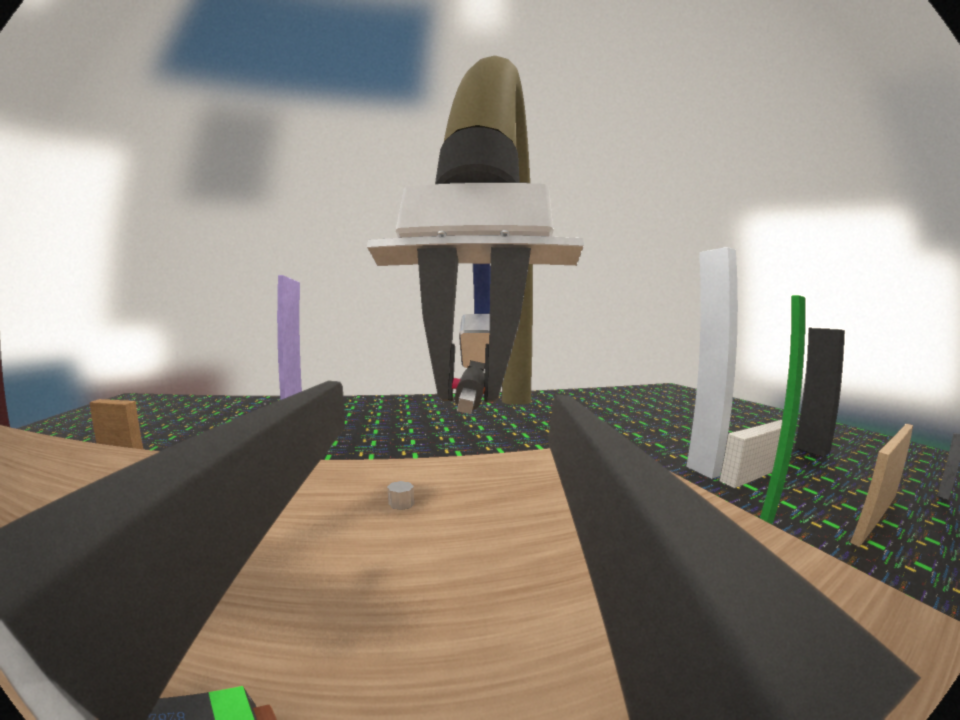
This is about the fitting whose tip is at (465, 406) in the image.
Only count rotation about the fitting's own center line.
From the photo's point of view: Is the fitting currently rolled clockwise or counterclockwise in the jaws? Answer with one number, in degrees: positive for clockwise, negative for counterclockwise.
11.3
